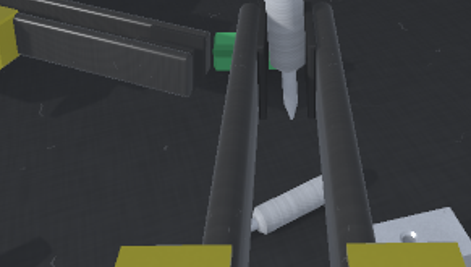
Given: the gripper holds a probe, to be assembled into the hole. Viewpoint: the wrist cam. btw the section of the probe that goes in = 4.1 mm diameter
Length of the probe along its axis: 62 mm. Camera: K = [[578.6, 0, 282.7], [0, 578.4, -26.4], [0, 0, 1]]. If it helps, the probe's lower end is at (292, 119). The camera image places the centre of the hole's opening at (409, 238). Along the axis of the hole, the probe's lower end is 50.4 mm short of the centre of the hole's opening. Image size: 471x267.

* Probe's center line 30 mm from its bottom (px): (286, 31)
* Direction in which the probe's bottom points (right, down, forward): [0.06, 0.92, 0.40]
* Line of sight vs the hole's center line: 40°
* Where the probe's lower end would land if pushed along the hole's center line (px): (297, 237)
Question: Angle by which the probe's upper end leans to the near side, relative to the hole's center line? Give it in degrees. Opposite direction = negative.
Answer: -2
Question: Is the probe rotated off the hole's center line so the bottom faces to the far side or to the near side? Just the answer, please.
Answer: Near side
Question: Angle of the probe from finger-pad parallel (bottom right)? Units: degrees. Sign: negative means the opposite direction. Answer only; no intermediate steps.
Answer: 3
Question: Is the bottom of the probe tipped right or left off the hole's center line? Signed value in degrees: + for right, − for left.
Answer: 1
